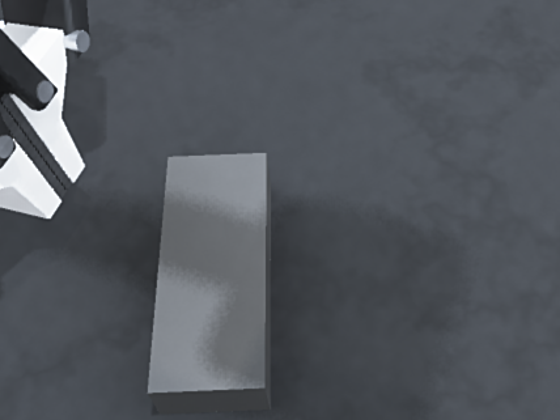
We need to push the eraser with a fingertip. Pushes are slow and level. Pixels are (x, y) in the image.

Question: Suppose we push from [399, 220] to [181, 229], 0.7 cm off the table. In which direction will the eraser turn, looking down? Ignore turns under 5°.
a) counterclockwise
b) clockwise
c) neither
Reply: a
